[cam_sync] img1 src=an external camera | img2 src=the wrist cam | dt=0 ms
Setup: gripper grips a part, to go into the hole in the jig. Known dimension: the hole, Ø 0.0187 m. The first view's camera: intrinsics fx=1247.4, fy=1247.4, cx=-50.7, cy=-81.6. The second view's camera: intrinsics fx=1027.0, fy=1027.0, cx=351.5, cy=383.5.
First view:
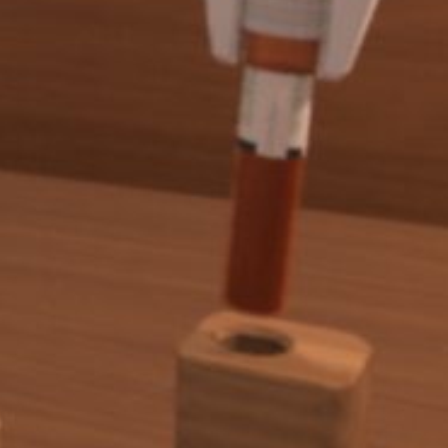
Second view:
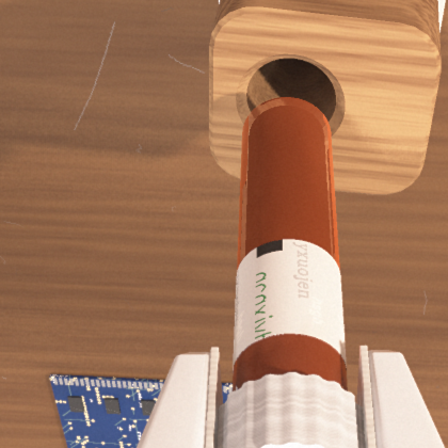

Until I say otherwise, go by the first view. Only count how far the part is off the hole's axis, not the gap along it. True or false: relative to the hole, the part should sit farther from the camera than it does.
True
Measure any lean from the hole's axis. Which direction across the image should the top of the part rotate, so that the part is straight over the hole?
Left
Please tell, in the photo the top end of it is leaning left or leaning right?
right
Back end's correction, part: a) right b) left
b
